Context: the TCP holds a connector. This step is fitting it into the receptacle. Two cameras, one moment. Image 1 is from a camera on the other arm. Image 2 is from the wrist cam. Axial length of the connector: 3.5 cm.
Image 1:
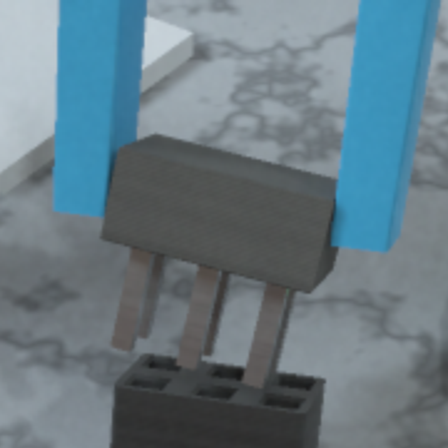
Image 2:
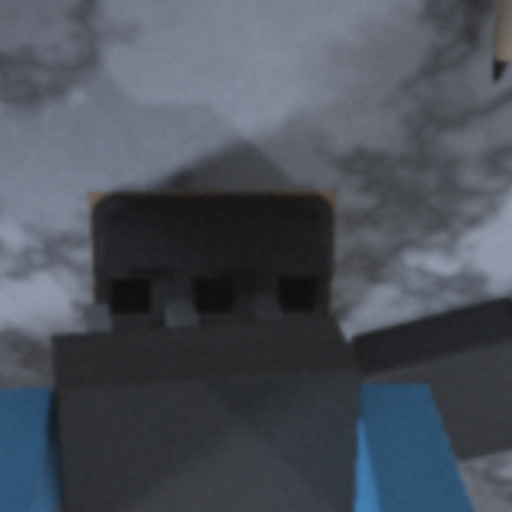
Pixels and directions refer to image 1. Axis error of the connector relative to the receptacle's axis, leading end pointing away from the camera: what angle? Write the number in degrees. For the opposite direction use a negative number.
-2
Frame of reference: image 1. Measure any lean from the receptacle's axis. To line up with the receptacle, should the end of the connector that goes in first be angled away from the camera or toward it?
away
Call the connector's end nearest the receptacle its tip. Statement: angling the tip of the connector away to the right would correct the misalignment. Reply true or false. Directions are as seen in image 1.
true
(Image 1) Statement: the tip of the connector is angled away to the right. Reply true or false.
false
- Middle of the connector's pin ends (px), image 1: (195, 358)
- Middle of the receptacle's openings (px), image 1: (221, 382)
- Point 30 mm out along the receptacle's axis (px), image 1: (237, 213)
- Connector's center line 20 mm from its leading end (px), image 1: (220, 248)
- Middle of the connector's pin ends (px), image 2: (179, 347)
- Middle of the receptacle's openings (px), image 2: (214, 333)
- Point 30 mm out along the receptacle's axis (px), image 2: (216, 448)
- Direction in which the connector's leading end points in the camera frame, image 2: [-0.15, -0.38, 0.91]
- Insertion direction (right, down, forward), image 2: [-0.02, -0.44, 0.90]
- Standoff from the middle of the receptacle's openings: 4 mm
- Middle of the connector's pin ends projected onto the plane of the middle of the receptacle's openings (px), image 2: (180, 335)
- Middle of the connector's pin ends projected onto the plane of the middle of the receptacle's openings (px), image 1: (193, 378)
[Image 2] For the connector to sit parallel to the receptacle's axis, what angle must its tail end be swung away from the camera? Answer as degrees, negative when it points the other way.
4
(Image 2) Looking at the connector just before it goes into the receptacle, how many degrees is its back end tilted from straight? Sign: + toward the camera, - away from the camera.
+4°
